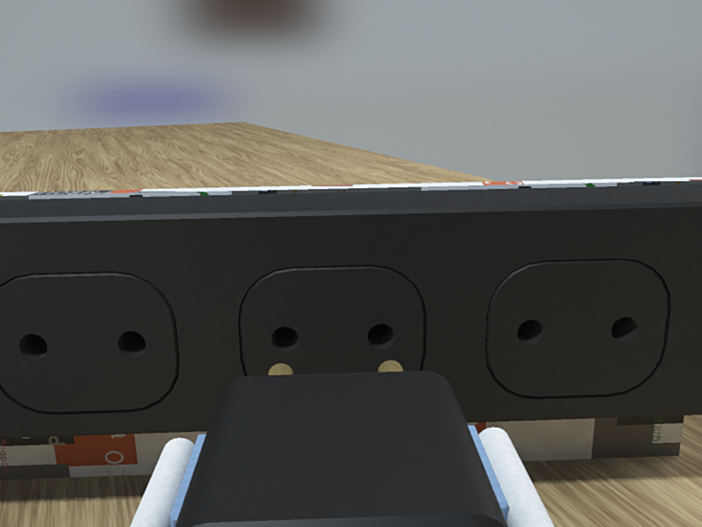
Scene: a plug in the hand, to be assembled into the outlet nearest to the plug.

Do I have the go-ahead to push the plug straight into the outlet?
Yes. It's lined up and straight, so guide it straight in.
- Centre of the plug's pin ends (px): (335,372)
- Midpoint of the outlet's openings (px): (333,338)
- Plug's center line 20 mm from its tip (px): (337,431)
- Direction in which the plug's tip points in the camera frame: [-0.03, -0.27, 0.96]
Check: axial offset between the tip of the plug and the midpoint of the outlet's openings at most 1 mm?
No
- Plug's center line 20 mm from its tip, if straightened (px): (338,431)
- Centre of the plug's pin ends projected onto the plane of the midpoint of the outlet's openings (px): (334,337)
